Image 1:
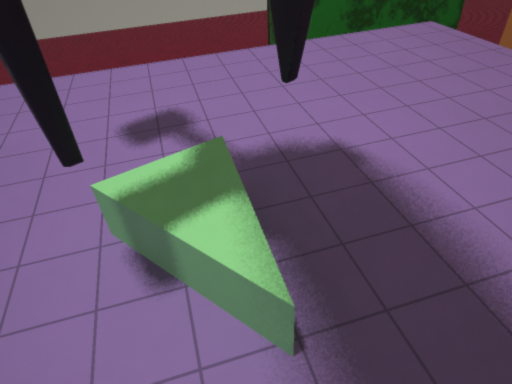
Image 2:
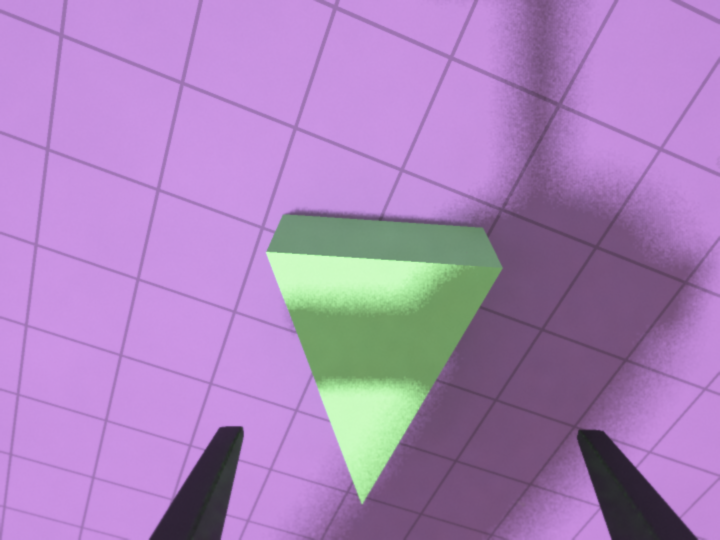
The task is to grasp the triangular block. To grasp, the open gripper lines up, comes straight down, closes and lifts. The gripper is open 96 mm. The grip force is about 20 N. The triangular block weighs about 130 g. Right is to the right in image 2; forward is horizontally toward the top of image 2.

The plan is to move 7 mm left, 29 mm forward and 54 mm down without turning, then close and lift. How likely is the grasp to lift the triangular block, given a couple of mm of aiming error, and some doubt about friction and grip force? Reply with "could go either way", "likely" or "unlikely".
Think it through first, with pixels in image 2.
Open fingertips: (251, 259) and (521, 259)
Their height above the table: 17 mm
Way in: clear.
The fingers overlap it by 17 mm from their tips.
Width at the pads: 73 mm
Once gripped, the pads press on it about 20° from head-on.
Weight: about 130 g
Center of mass: (375, 329), 30 mm horizontally from the middle of where it's gripped
The pads can hold that.
Answer: likely

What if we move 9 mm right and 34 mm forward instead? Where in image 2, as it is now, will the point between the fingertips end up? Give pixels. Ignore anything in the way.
(448, 335)

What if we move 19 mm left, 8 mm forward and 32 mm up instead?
(334, 505)

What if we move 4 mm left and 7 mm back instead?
(395, 449)

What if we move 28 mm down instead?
(404, 373)

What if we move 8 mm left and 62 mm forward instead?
(385, 233)

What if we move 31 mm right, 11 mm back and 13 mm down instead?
(501, 429)

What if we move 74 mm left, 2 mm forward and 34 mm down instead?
(191, 354)

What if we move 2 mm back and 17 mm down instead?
(405, 399)
